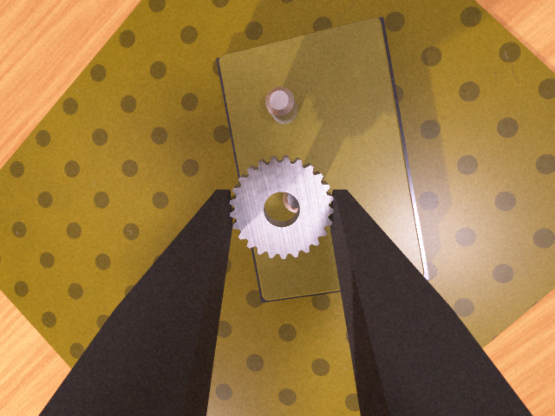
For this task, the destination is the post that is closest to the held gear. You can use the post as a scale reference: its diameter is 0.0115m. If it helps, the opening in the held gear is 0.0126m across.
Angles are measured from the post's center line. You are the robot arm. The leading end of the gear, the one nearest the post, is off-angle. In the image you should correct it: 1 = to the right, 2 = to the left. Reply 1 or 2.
1

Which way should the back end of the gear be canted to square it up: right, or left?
It should be canted left.

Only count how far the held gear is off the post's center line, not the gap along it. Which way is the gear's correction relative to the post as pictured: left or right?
Right

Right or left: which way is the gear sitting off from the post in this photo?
left

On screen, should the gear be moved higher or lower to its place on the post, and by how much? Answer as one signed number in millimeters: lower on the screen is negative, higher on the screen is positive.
+2 mm

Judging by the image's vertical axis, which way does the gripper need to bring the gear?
Up

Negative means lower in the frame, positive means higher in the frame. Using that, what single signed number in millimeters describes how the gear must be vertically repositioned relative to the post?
+2 mm

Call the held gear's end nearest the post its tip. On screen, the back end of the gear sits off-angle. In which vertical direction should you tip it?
Up

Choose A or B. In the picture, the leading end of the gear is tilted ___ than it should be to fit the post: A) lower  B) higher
B
